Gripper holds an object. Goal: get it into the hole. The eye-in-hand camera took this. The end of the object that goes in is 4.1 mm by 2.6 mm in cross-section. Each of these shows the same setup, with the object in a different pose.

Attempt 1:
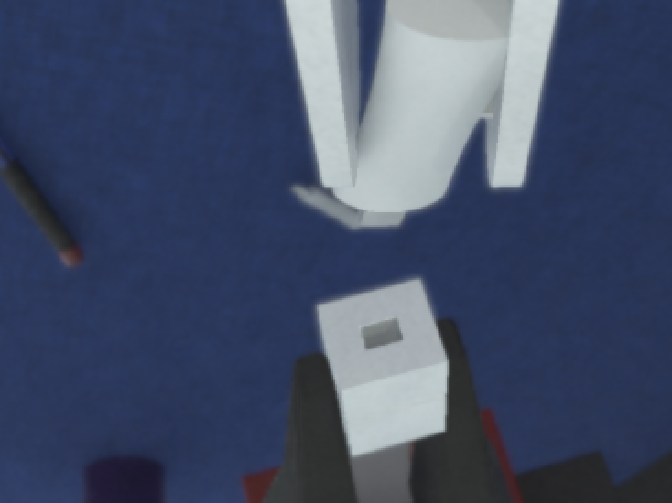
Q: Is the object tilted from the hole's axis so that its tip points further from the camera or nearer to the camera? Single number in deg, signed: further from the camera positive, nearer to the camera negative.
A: 15.0
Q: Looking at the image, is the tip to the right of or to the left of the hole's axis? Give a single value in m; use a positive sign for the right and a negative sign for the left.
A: 0.001
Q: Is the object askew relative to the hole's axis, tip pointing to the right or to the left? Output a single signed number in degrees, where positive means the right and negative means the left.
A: -8.3
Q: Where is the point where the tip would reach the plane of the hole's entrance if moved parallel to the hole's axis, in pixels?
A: (384, 311)
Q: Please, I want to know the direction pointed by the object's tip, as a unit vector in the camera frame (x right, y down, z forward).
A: [-0.16, 0.17, 0.97]

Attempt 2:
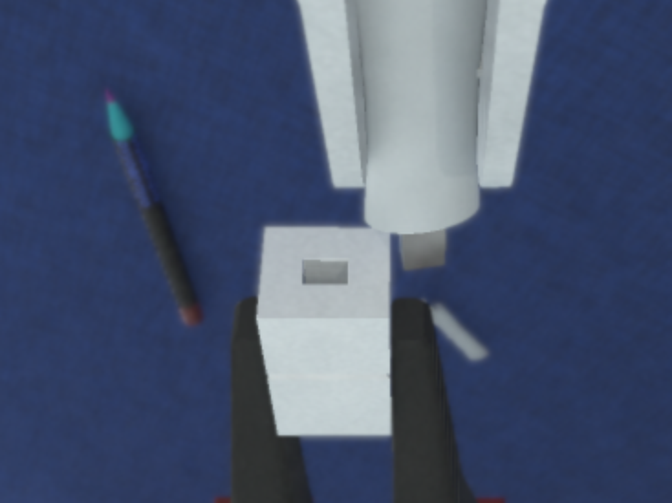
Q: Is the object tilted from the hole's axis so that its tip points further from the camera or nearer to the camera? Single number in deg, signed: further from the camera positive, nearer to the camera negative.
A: 8.8
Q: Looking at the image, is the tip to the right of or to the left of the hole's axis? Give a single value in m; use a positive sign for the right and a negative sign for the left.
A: 0.010
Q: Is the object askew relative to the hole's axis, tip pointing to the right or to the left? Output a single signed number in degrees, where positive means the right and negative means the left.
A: 1.2
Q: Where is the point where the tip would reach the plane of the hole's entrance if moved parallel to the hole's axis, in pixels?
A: (422, 259)
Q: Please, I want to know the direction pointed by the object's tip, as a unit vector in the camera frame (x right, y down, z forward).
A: [0.00, 0.41, 0.91]

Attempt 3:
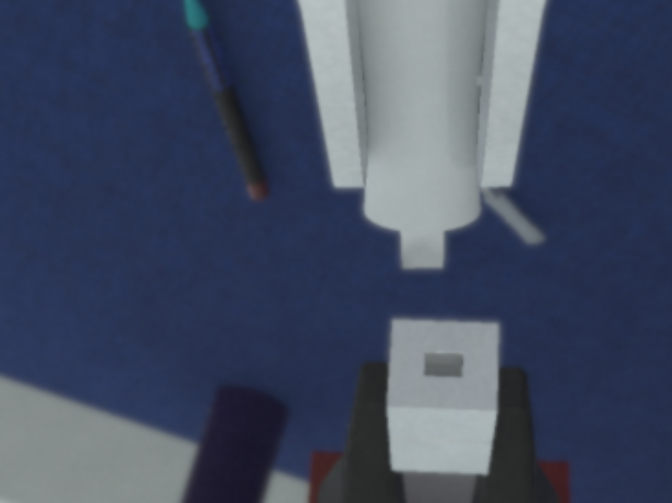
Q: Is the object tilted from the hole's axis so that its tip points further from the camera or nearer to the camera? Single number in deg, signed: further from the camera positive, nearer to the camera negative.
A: 0.0
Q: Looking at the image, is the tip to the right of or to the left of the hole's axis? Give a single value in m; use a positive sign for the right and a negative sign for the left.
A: -0.002
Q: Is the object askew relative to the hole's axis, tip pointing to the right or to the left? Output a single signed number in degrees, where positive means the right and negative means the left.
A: 0.0
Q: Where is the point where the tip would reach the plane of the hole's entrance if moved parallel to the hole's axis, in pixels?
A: (422, 355)
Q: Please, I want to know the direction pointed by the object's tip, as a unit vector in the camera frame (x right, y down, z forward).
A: [0.00, 0.41, 0.91]

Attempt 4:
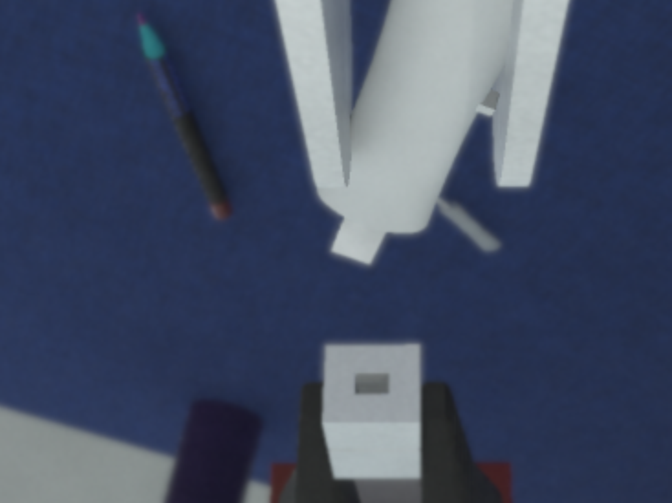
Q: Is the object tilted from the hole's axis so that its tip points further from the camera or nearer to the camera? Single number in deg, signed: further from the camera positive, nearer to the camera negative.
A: 4.4
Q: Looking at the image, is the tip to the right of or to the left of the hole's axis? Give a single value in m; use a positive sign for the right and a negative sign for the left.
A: 0.000
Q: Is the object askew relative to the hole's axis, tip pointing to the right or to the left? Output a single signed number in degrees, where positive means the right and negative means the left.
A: -14.0
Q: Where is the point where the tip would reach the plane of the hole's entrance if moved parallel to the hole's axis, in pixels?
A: (370, 404)
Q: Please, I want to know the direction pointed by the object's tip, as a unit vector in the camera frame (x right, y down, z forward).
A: [-0.25, 0.36, 0.90]

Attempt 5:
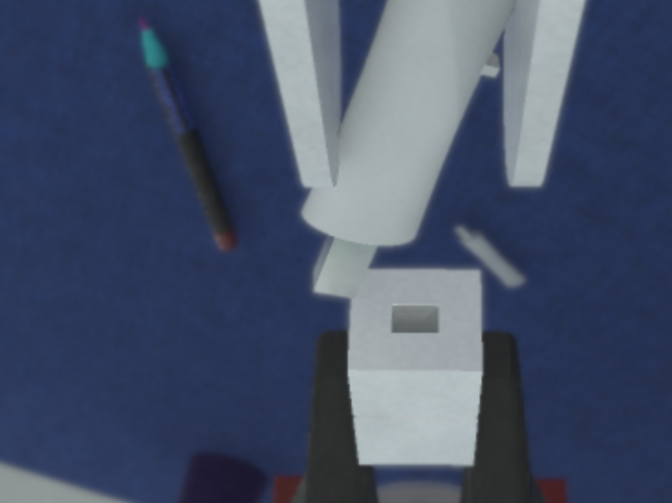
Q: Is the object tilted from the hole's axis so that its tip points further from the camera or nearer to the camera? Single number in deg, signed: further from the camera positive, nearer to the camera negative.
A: -8.1
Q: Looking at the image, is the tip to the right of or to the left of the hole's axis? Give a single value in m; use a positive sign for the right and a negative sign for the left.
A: -0.008
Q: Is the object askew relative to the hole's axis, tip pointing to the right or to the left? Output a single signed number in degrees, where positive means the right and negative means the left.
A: -19.0
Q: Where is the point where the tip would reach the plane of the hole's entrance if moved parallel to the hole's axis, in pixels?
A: (334, 294)
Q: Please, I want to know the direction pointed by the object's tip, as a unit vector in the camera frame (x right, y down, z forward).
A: [-0.31, 0.58, 0.75]

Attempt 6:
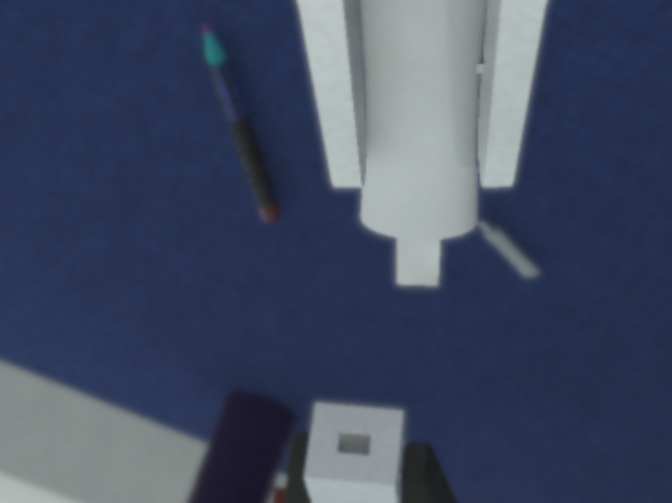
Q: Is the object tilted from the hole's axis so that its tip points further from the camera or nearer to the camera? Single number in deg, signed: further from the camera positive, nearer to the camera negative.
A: -6.5
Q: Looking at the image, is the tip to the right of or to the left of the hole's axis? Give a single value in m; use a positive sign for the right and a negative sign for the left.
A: 0.009
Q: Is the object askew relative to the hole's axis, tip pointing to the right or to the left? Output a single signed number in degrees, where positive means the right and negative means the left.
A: -1.5
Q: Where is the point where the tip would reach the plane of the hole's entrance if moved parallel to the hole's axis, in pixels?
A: (419, 455)
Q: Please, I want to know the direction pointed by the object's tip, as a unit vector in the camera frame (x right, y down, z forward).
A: [-0.01, 0.51, 0.86]

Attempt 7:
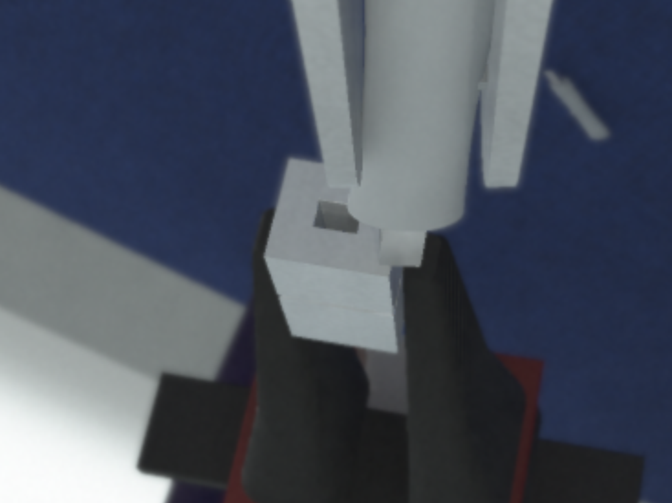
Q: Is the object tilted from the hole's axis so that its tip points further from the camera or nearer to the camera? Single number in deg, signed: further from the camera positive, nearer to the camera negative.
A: -3.5
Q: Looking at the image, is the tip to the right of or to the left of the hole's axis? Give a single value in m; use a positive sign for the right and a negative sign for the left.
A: 0.005
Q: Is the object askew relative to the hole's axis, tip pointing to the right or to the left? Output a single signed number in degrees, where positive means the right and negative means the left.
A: -6.2
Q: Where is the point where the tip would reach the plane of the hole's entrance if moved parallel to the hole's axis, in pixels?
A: (399, 256)
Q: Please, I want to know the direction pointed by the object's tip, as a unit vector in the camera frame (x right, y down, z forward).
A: [-0.08, 0.40, 0.91]

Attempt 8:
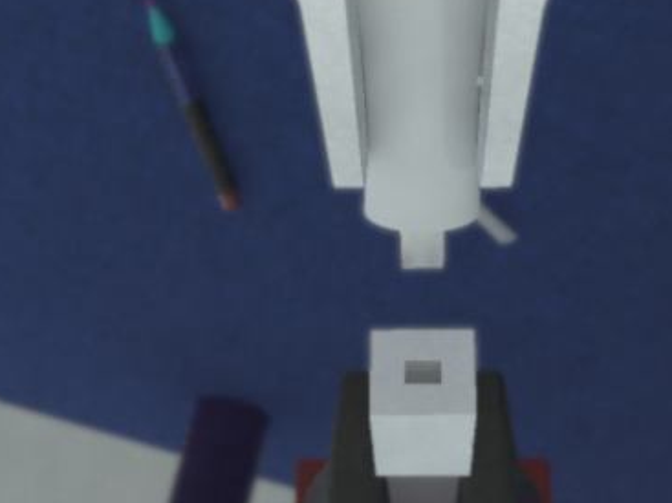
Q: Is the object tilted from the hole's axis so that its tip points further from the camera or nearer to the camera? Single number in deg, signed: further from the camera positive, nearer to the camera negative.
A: 0.0
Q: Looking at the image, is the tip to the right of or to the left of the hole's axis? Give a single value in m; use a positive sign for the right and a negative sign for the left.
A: 0.000
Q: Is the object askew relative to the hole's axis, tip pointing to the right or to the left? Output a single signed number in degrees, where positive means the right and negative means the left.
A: 0.0
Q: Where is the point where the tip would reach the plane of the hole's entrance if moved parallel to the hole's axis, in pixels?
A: (422, 371)
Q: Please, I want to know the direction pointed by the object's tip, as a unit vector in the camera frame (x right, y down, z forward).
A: [0.00, 0.41, 0.91]
